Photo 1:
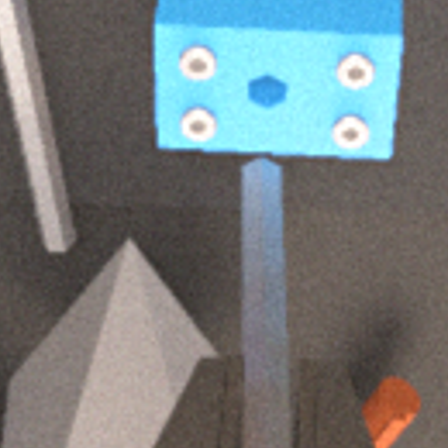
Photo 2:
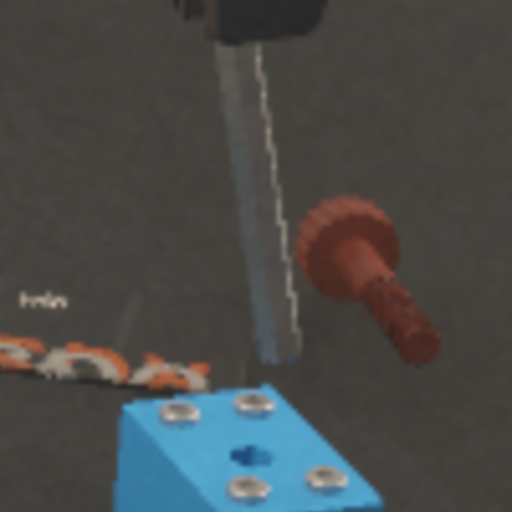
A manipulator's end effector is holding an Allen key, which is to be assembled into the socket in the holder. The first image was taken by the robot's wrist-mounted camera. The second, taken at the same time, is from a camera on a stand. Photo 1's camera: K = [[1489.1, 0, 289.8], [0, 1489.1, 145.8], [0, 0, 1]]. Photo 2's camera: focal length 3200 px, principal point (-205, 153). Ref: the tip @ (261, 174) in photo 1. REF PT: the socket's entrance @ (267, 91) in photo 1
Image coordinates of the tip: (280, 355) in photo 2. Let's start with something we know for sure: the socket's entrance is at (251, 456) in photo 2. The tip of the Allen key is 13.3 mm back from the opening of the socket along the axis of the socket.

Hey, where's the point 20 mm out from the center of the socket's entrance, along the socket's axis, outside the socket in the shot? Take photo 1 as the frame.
(258, 196)
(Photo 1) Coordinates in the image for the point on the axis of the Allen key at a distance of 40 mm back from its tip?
(264, 373)
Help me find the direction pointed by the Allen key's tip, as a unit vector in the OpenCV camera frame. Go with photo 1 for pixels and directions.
[-0.03, -0.48, 0.88]
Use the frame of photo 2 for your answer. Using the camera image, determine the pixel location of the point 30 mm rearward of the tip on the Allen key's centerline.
(247, 124)
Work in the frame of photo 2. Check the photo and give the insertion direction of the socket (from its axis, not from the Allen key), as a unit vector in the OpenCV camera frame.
[-0.03, 0.92, 0.38]
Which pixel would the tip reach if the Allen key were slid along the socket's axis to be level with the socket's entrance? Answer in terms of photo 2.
(270, 454)
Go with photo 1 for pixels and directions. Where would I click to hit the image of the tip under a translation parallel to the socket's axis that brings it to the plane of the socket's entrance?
(266, 106)
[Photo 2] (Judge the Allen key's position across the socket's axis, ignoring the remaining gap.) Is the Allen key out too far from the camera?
Yes
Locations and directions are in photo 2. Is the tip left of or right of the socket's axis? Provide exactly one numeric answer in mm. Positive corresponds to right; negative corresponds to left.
2.2
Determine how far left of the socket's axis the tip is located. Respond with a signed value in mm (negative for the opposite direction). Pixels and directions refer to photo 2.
-2.2
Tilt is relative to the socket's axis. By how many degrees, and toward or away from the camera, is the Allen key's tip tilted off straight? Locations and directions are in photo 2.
3 degrees, away from the camera.
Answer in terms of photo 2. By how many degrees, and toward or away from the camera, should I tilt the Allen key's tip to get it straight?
3 degrees, toward the camera.
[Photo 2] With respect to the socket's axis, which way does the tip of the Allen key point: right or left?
right
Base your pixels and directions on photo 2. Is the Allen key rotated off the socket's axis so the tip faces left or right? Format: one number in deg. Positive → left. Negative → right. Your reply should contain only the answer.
-12
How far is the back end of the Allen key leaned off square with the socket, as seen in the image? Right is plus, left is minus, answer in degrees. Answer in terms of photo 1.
3°
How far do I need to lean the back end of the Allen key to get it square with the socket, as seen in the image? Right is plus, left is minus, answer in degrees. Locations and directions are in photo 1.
-3°
